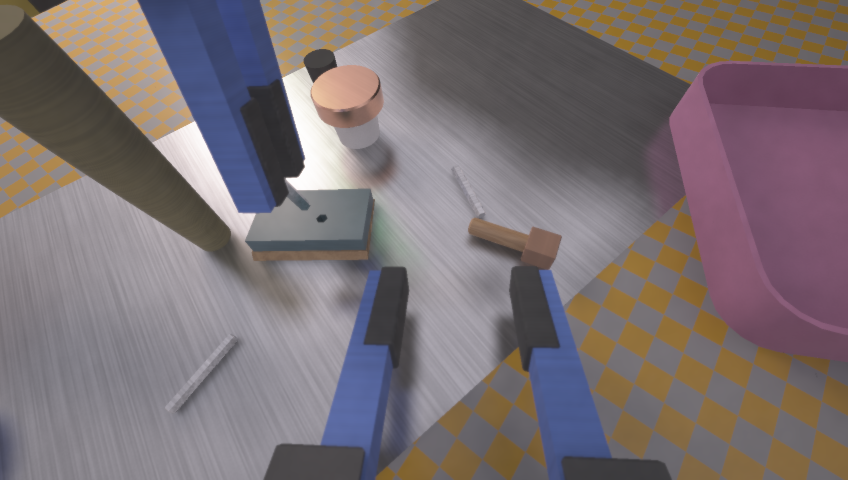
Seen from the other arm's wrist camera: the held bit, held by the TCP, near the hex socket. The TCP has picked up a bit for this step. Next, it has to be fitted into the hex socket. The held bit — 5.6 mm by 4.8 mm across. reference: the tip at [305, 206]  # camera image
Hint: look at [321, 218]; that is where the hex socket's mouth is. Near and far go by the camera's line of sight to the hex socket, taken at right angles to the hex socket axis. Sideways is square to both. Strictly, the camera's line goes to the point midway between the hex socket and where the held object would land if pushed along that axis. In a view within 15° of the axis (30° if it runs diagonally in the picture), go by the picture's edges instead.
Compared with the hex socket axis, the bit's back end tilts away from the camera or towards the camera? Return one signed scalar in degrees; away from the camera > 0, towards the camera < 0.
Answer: -15
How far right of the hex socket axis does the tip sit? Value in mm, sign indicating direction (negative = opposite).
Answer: -4.5
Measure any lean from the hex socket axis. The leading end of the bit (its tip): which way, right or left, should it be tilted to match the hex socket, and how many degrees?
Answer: Left, 10°
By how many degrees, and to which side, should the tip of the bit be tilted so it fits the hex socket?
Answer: 10° to the left
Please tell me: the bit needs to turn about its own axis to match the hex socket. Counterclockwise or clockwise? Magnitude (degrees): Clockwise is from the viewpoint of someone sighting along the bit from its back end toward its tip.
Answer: Can't tell exactly from this view: probably between 6 degrees clockwise and 24 degrees counterclockwise. A closer look or another angle would help.
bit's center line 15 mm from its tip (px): [292, 193]
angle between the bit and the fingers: 33 degrees
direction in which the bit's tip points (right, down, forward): [0.08, 0.31, 0.95]
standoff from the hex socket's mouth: 14.1 mm
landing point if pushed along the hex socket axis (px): [314, 223]
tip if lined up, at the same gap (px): [313, 200]
